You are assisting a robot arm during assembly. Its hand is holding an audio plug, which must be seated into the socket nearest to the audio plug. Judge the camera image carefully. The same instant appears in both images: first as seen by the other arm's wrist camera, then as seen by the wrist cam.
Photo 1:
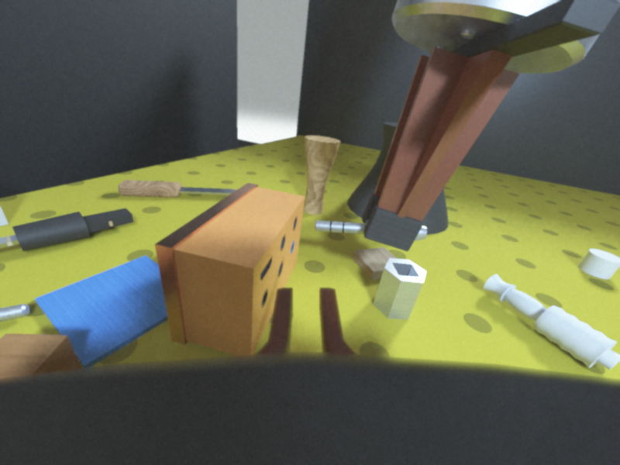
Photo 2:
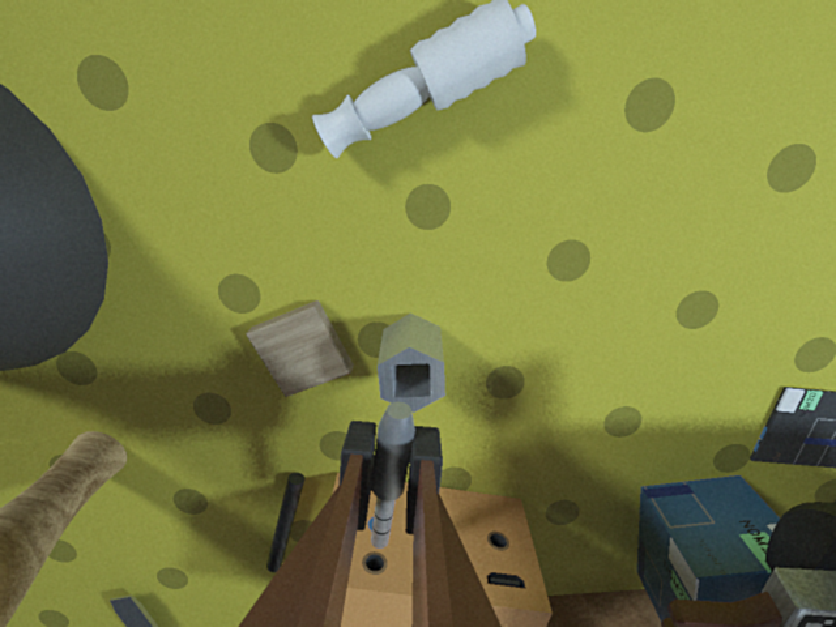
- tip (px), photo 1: [315, 225]
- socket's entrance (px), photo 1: [295, 223]
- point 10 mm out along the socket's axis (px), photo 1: [310, 226]
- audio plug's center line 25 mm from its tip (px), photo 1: [357, 228]
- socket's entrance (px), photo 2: [374, 562]
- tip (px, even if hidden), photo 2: [379, 541]
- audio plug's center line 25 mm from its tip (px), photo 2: [386, 496]
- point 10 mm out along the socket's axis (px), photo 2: [378, 543]
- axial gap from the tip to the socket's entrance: 12.7 mm
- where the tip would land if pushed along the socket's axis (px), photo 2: [374, 566]
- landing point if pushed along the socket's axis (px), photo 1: [295, 221]

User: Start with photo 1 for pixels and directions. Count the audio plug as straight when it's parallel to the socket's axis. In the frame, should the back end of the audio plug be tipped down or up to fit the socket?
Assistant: down

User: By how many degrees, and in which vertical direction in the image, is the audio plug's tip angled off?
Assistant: 8° down

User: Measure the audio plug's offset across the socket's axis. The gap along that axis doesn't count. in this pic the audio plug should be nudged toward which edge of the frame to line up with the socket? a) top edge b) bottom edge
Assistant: b

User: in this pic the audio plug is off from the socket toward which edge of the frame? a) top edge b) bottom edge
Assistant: a

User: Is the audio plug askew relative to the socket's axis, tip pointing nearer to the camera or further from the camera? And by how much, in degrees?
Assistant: further, 1°

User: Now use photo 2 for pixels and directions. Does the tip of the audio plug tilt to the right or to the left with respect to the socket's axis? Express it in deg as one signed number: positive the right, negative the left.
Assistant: 2

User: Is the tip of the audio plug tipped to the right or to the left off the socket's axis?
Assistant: right
